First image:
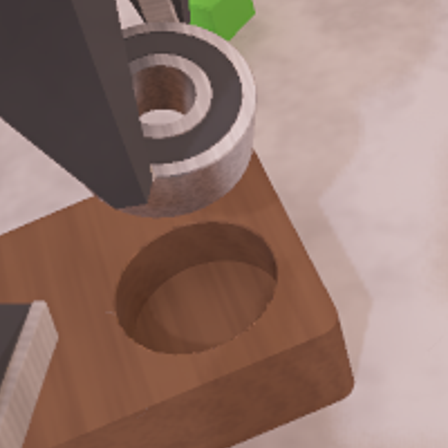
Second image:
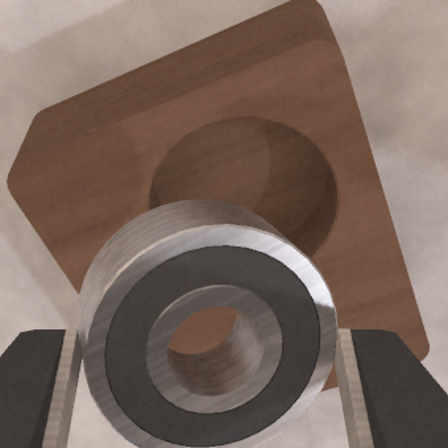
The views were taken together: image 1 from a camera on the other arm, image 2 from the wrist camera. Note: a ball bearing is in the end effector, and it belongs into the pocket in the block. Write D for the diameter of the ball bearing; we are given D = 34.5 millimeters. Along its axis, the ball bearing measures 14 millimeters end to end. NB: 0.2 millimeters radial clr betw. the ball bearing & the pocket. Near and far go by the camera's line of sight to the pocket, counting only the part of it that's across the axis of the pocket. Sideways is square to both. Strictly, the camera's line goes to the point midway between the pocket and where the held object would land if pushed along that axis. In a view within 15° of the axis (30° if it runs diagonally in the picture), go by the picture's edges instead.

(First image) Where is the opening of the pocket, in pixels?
[193, 283]
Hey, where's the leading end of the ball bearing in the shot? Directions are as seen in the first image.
[161, 137]
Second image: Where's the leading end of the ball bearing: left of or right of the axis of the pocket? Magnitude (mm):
left, 8.4 mm
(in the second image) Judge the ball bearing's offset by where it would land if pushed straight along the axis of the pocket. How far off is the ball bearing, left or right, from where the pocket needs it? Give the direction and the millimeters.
8.4 mm left
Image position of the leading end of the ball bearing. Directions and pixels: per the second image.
[194, 314]
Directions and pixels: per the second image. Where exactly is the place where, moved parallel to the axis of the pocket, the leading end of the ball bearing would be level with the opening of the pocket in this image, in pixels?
[197, 203]
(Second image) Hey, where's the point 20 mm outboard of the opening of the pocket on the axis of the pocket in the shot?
[247, 271]
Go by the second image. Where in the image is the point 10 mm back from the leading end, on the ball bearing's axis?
[209, 341]
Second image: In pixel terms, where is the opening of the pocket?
[243, 209]
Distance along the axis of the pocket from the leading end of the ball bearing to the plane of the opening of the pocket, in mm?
32.8 mm
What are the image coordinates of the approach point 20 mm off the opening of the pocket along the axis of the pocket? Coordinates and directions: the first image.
[167, 217]
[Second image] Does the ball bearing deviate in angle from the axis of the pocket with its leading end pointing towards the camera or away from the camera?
away
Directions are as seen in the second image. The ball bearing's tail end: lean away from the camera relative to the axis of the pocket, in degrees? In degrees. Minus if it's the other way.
-15.4
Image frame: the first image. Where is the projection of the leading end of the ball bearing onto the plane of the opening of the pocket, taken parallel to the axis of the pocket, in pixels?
[204, 251]
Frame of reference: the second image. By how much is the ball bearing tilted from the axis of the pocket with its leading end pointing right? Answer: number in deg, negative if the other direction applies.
-13.4
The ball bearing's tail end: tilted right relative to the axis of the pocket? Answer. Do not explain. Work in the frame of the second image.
yes
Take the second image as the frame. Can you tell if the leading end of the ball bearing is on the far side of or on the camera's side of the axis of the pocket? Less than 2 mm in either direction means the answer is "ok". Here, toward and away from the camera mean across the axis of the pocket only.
ok
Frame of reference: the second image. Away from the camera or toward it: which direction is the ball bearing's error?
Toward the camera.
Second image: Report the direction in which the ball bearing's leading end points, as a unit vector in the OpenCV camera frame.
[-0.22, -0.40, 0.89]
